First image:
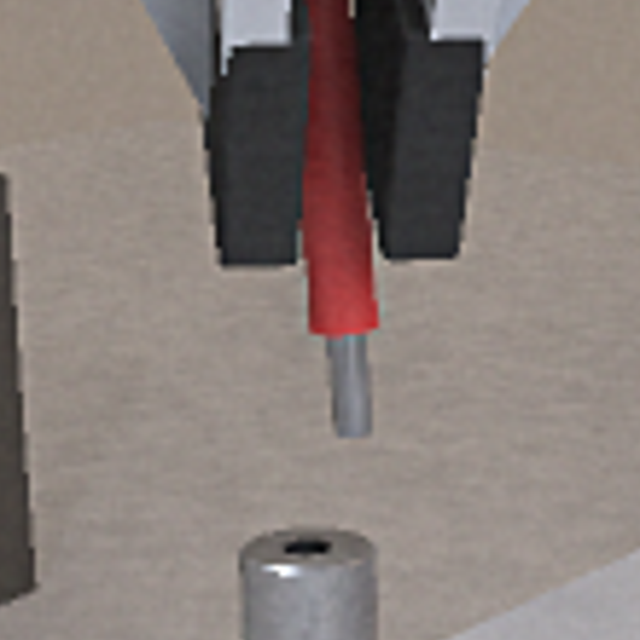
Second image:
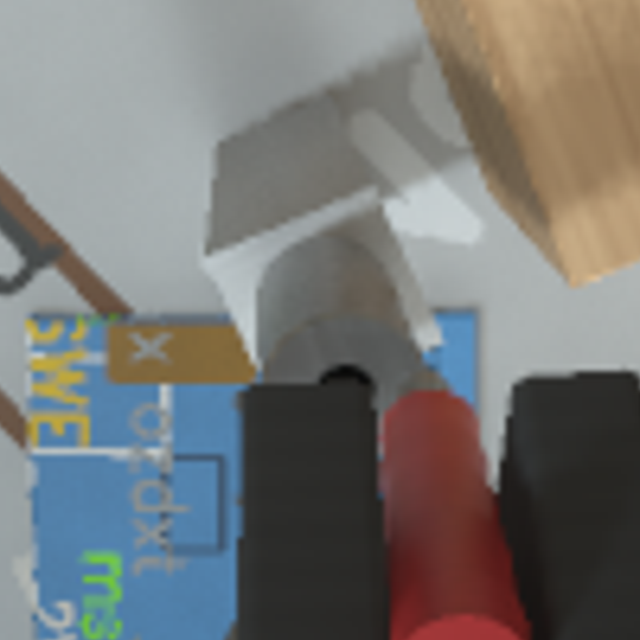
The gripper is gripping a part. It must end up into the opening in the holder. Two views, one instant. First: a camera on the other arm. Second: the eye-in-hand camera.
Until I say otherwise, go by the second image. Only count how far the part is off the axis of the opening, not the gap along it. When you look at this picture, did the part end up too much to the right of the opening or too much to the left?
right
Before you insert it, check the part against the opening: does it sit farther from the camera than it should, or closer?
Closer
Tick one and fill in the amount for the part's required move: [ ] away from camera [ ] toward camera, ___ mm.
Away from camera, 1.2 mm
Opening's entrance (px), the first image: (307, 547)
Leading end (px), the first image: (354, 433)
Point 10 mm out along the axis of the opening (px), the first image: (304, 448)
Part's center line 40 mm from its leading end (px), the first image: (319, 23)
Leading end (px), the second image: (424, 394)
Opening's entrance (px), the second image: (345, 392)
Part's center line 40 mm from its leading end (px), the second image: (451, 596)
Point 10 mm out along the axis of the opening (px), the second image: (352, 428)
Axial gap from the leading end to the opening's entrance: 10.5 mm
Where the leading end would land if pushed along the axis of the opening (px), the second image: (411, 358)
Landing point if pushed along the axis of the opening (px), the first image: (355, 535)
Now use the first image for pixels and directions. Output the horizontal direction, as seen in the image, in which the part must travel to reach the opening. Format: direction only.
left
